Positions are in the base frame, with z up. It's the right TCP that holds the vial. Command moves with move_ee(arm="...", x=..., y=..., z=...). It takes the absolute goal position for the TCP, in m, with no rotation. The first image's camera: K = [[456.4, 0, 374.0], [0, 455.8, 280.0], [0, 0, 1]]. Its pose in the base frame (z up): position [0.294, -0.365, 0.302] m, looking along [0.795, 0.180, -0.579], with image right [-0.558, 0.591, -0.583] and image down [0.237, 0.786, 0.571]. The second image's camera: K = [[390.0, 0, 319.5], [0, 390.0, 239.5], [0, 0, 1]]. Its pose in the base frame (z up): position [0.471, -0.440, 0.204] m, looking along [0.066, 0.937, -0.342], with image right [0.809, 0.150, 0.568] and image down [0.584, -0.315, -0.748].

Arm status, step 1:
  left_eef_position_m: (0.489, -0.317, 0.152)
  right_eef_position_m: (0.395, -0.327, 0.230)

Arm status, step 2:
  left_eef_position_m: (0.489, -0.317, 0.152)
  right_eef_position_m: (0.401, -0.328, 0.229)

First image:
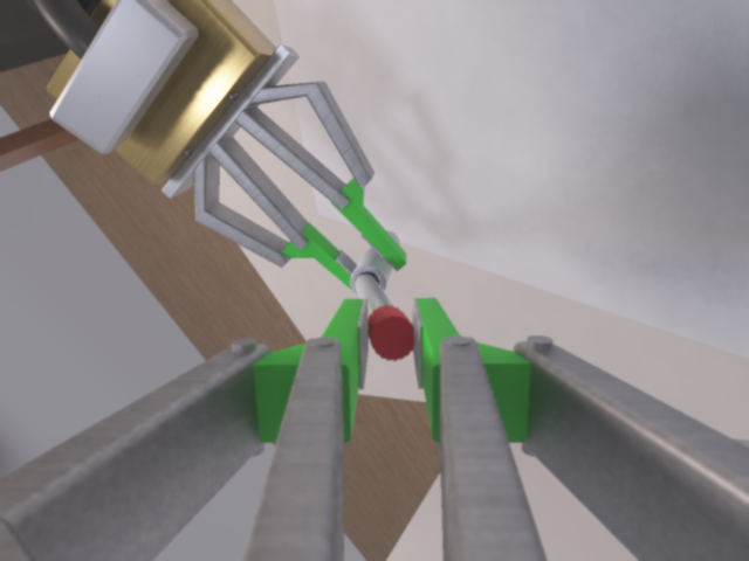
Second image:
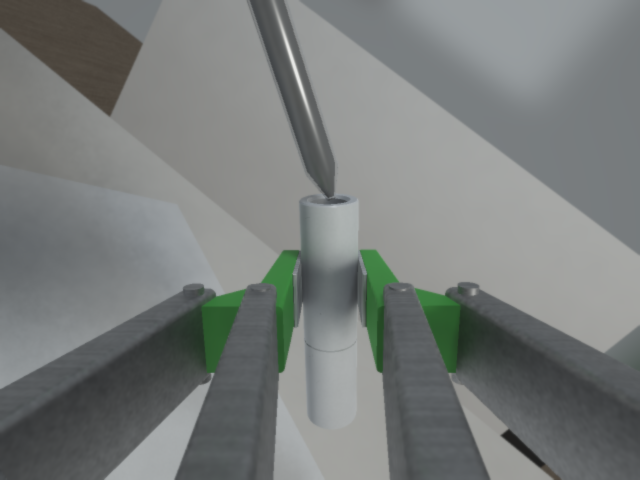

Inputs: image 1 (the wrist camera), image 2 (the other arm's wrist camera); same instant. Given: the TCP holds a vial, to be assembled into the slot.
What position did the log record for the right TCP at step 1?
(0.395, -0.327, 0.230)

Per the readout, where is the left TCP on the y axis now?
-0.317 m
